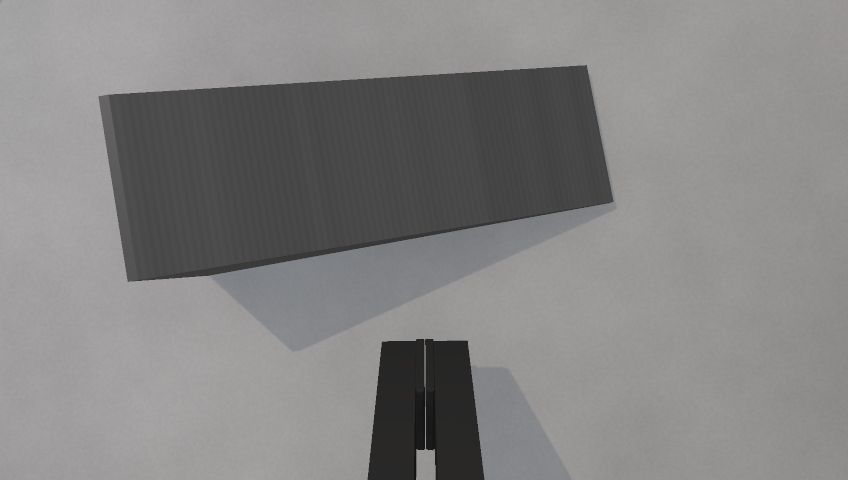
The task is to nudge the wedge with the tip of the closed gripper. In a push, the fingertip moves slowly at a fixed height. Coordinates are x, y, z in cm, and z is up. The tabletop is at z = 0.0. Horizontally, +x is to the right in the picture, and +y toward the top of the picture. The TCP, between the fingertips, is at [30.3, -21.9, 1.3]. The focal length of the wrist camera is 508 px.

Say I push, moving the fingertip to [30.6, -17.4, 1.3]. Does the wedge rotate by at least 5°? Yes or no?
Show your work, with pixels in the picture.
The push goes from [425, 367] to [438, 179].
In the picture, it goes mostly up.
The center of mass is at [332, 174].
The push's line passes right of the center of mass.
Pushing up, right of the center of mass, turns it counterclockwise.
Answer: Yes
